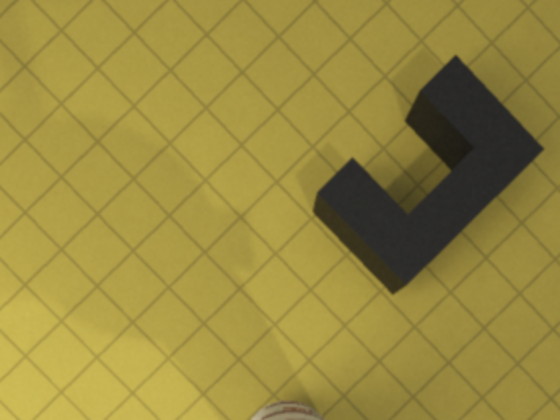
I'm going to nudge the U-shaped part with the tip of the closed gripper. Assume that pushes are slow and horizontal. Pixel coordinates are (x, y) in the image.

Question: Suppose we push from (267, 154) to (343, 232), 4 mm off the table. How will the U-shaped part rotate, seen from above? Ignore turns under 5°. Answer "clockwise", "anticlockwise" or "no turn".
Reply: anticlockwise
